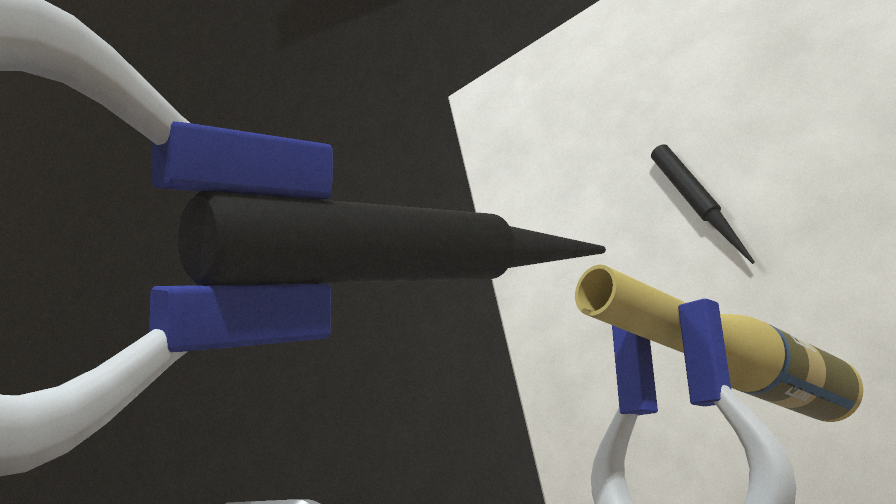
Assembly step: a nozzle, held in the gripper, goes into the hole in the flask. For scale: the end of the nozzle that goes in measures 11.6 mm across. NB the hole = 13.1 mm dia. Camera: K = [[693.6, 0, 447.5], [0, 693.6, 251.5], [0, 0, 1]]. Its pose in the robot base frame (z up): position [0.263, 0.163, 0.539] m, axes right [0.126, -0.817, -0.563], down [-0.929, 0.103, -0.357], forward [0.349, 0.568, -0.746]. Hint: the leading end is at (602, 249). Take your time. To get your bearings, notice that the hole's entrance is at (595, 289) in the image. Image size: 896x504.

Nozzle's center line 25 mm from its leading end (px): (551, 248)
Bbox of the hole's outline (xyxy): [578, 268, 612, 311]
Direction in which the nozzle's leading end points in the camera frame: [0.70, 0.01, 0.72]
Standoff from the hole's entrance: 3 mm
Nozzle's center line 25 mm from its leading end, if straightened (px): (542, 220)
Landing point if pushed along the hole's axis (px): (609, 253)
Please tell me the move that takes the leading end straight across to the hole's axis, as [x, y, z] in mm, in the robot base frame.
[-10.6, 4.5, -1.4]
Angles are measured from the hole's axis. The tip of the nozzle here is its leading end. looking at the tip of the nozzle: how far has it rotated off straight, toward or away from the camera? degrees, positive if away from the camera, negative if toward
+16°
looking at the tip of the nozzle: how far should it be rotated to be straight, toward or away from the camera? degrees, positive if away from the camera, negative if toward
-16°
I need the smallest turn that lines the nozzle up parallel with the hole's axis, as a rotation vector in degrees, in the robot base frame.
[-7, 18, -6]
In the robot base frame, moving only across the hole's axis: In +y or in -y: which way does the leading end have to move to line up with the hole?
+y
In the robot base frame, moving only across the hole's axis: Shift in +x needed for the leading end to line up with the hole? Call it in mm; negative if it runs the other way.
-11
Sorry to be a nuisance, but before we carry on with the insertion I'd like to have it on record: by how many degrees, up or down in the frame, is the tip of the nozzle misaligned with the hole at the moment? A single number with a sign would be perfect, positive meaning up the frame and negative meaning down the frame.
+13°
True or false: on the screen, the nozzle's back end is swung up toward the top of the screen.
False
